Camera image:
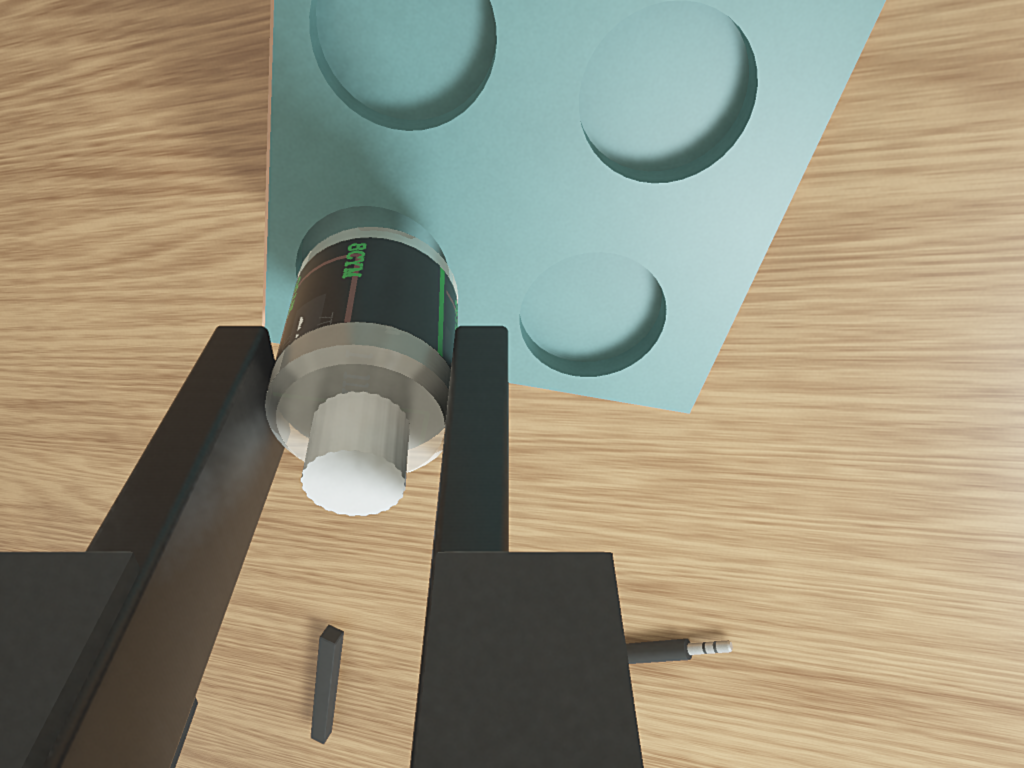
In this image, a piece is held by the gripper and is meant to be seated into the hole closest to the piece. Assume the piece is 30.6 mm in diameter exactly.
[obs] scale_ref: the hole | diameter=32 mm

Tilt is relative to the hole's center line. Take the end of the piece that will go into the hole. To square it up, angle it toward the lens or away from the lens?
Away from the lens

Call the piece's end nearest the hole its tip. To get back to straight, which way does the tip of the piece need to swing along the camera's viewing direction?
Away from the camera

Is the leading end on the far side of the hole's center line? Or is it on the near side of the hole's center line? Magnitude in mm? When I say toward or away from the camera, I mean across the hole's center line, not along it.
4.0 mm to the near side

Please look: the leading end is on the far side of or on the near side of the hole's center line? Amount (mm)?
4.0 mm to the near side

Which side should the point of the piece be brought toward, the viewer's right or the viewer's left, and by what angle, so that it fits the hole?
The viewer's right, 4°

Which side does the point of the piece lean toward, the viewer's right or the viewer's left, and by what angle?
The viewer's left, 4°

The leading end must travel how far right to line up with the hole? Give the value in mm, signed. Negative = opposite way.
-1.8

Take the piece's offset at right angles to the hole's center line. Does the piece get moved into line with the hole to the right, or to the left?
left
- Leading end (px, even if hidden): x=379, y=289
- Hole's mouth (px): x=373, y=277
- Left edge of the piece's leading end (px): x=310, y=273
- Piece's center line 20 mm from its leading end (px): x=370, y=357
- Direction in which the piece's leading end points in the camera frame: [-0.04, -0.69, 0.72]
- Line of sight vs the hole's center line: 31°
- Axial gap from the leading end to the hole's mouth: 10.6 mm
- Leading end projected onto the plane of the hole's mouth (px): x=385, y=263
